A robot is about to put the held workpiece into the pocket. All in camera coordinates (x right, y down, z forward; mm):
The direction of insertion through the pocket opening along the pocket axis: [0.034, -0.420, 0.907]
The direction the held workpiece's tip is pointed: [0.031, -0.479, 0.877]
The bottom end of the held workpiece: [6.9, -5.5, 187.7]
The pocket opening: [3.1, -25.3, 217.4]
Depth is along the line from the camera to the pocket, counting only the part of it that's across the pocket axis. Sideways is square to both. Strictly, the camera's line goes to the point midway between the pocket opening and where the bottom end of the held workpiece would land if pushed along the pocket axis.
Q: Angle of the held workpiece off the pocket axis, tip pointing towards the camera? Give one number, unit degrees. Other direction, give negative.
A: 3.8

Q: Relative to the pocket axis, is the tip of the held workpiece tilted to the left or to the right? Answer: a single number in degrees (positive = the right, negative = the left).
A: -0.3

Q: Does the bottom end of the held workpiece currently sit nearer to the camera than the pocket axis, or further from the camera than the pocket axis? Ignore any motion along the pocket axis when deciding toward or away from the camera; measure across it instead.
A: Further

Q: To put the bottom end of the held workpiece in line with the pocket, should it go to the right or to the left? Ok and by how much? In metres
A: 0.0052 m left
